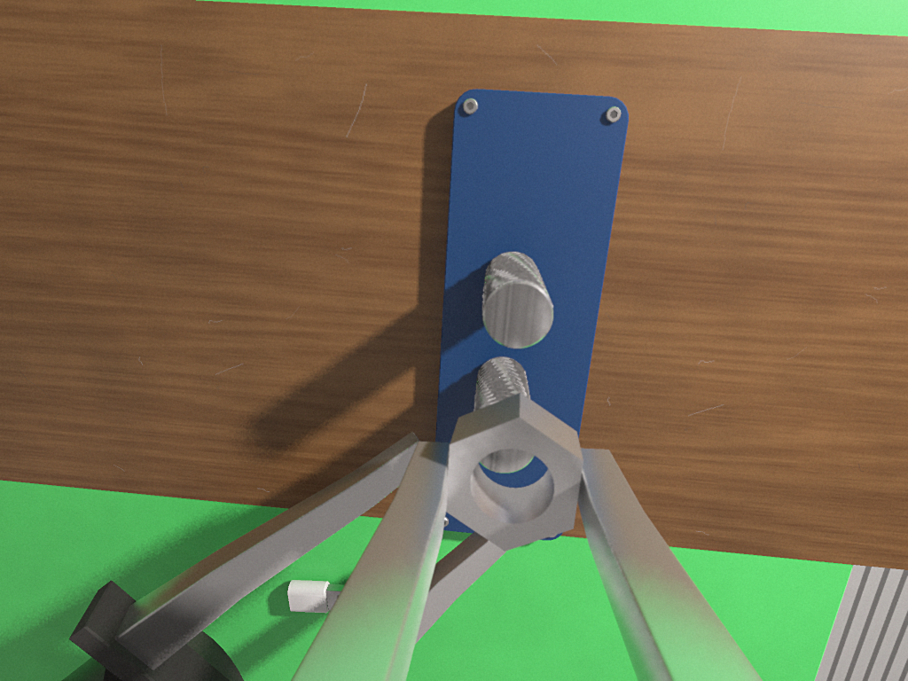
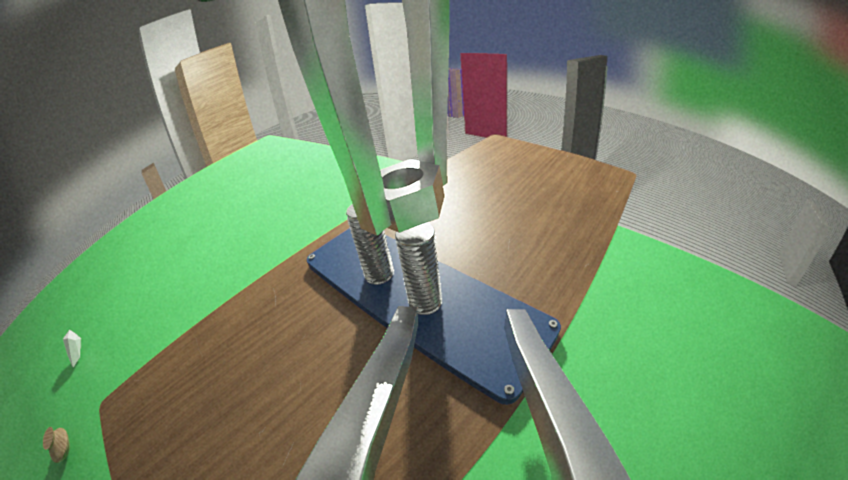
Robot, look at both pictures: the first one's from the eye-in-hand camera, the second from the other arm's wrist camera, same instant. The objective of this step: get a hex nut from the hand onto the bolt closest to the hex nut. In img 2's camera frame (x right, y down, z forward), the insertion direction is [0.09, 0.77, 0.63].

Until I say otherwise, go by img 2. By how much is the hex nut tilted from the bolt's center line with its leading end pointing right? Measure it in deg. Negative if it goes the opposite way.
+5.3
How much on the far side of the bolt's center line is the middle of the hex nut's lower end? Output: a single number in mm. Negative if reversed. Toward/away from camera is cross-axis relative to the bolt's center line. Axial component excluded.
+4.1
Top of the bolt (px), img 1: (504, 446)
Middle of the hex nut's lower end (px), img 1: (513, 454)
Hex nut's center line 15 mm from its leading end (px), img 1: (512, 482)
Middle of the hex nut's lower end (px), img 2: (409, 209)
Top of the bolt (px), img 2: (414, 231)
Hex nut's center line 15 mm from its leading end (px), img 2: (401, 181)
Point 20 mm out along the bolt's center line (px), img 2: (409, 195)
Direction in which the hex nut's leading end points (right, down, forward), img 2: [0.19, 0.76, 0.63]
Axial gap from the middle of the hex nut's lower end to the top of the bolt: 10.5 mm
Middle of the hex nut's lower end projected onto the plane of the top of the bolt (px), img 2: (411, 227)
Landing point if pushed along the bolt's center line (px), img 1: (512, 436)
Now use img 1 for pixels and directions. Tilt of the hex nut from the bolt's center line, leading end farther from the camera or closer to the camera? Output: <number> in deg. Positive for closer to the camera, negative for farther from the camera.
-4.2
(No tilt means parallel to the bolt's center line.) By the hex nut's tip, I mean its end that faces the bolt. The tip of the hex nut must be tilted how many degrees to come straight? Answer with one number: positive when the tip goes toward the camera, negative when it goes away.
+4.2°
